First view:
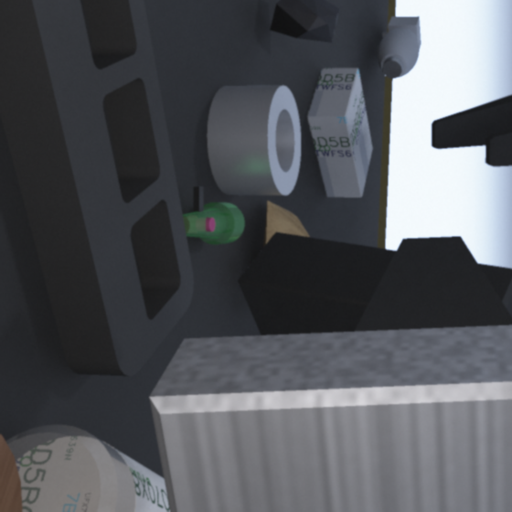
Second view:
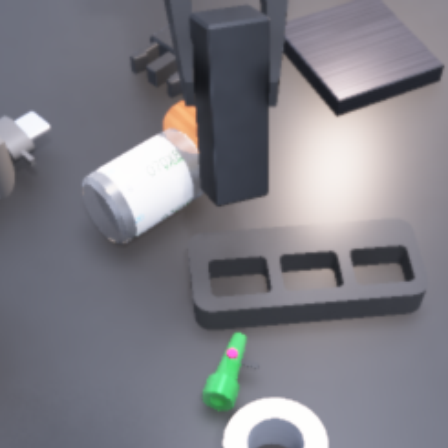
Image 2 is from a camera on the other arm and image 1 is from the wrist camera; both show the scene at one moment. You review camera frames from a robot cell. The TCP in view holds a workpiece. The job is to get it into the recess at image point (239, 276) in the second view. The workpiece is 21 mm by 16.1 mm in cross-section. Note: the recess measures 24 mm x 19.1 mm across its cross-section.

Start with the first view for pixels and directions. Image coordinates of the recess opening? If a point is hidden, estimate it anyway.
[157, 258]

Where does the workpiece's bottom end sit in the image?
[268, 289]

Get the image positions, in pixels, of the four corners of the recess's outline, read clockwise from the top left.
[128, 228], [165, 196], [182, 284], [148, 324]

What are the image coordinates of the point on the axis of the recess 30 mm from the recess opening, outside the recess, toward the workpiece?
[281, 261]

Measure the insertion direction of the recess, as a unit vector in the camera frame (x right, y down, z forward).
[-0.99, -0.01, 0.11]

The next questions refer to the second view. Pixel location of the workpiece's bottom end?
[234, 193]

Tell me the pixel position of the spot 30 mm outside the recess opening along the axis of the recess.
[240, 218]

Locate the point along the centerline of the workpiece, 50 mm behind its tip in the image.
[229, 36]

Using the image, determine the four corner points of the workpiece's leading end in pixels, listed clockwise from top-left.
[202, 190], [249, 180], [266, 195], [217, 206]

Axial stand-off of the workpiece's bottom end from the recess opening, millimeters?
30.6 mm

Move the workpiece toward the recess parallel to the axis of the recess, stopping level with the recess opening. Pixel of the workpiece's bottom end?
[233, 254]

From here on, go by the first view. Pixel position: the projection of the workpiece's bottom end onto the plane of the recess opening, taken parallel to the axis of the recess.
[135, 286]

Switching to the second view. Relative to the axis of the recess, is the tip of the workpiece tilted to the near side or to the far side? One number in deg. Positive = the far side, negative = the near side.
-16

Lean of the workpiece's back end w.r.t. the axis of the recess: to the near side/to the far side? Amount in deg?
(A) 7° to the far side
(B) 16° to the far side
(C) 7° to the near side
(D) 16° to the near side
B

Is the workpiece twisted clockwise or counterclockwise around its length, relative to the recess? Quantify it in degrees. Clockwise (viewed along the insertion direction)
counterclockwise, 17°

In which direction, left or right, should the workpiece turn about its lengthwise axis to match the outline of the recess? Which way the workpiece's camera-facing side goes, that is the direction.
left

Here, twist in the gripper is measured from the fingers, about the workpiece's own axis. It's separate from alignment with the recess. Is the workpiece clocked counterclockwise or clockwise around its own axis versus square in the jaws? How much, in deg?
counterclockwise, 21°

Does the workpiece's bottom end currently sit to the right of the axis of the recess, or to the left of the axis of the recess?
left

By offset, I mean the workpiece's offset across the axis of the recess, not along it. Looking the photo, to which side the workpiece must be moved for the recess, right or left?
Right

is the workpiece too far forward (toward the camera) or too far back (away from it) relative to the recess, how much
too far back, 11.7 mm

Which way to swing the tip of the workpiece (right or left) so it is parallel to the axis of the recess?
left

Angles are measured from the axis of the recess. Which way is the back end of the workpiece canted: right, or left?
It's canted left.
